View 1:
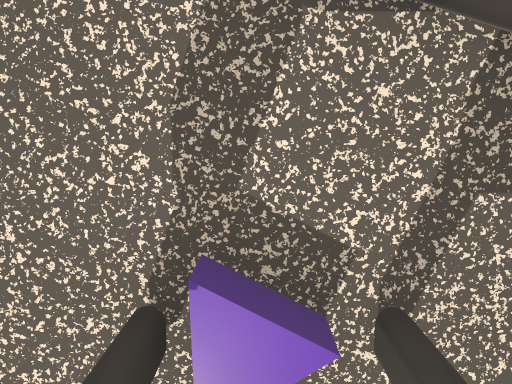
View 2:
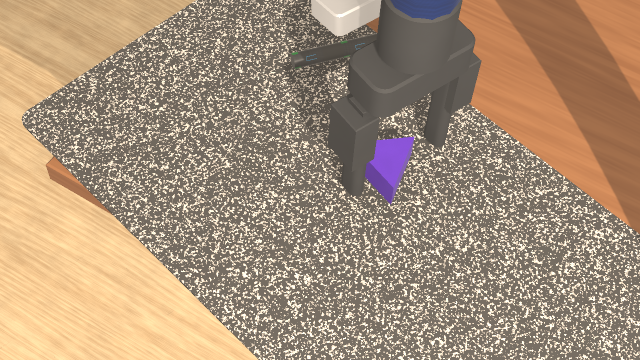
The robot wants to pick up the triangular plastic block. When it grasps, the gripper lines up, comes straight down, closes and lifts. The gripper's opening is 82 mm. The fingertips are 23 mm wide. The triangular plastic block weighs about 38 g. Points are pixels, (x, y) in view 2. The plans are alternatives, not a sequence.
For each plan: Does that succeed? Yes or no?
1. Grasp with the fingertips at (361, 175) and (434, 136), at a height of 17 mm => Yes
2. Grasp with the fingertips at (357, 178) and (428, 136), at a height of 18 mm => Yes
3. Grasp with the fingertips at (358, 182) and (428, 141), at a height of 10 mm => Yes
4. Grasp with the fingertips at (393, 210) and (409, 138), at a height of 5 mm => Yes
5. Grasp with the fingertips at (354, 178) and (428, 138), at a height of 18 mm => Yes
